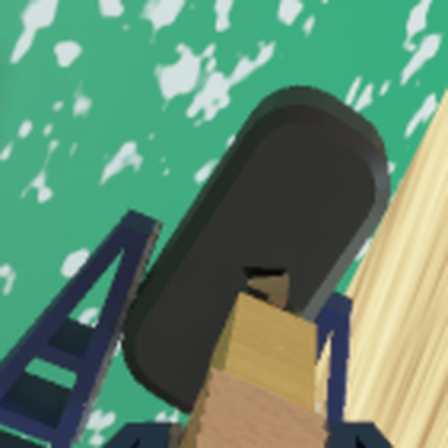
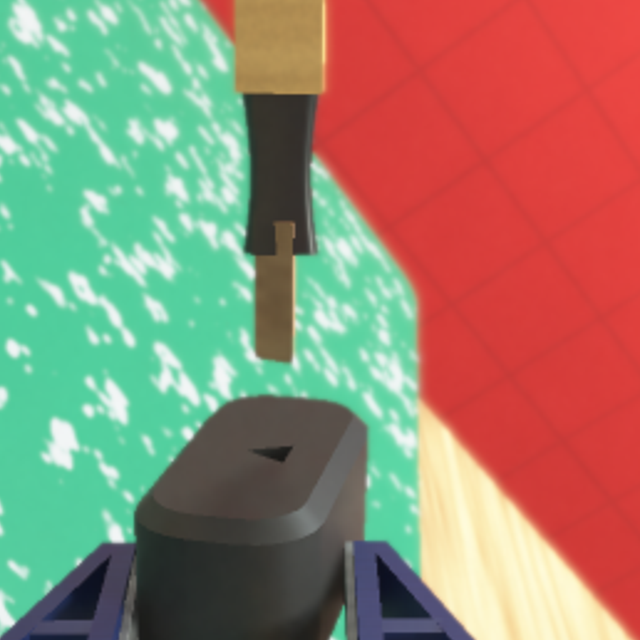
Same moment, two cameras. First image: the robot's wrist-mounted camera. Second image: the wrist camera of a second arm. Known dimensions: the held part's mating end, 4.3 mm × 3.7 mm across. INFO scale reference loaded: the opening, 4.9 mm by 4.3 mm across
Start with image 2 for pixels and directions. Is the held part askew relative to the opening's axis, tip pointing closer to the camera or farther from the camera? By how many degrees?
3° closer

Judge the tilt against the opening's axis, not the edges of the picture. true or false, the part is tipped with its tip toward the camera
true

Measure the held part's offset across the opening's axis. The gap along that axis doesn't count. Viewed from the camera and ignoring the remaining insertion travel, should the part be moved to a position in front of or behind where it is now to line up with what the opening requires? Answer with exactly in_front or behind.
in_front

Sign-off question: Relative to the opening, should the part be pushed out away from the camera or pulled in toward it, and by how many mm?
In toward the camera, 1.6 mm

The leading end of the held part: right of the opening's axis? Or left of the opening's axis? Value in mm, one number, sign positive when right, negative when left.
0.5
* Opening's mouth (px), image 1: [263, 280]
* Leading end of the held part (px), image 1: [270, 288]
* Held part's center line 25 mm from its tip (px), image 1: [263, 340]
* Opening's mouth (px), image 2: [274, 452]
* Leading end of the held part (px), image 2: [280, 358]
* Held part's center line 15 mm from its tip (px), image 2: [280, 198]
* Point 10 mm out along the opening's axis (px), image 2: [275, 353]
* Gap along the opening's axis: 9.0 mm
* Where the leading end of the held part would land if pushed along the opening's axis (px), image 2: [279, 447]
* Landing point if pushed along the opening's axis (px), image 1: [272, 268]
